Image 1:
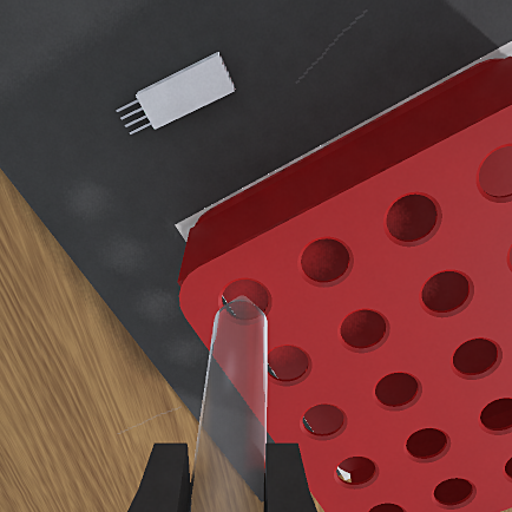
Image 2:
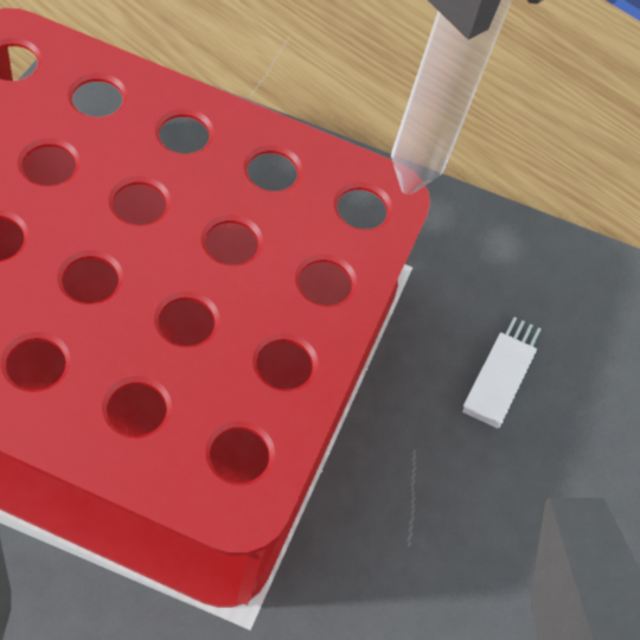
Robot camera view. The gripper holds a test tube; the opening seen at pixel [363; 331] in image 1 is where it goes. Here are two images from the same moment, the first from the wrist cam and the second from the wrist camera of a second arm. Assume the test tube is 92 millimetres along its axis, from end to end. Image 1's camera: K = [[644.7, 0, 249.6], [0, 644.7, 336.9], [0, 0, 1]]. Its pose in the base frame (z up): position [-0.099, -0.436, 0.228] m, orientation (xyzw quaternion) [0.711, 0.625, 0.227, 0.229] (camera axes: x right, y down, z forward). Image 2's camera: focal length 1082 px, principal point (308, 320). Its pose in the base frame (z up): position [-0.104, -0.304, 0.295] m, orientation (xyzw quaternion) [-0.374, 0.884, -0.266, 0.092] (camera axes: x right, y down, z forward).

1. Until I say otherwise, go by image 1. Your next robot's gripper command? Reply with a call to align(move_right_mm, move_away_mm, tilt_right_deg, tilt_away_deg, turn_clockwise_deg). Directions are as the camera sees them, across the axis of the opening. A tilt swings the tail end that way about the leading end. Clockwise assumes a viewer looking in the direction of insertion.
align(31.8, 26.4, 1, 0, 0)

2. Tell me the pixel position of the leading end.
(242, 301)

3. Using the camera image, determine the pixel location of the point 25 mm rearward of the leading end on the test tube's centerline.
(238, 356)

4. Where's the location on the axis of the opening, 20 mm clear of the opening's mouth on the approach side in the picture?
(373, 370)

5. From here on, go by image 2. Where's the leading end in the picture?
(407, 189)

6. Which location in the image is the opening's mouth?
(232, 240)

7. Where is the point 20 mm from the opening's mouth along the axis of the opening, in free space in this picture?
(238, 192)

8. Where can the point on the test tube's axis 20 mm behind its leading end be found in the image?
(427, 135)

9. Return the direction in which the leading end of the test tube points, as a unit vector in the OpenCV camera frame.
[-0.14, 0.51, 0.85]

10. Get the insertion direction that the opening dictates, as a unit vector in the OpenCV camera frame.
[-0.13, 0.50, 0.86]

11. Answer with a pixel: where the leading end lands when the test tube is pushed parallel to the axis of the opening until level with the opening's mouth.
(391, 236)

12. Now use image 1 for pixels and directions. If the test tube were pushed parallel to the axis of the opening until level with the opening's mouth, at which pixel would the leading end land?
(244, 266)

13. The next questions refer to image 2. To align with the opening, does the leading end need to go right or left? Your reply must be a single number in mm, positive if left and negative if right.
39.3

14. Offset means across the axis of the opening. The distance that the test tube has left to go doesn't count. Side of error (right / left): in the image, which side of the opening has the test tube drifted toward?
Right
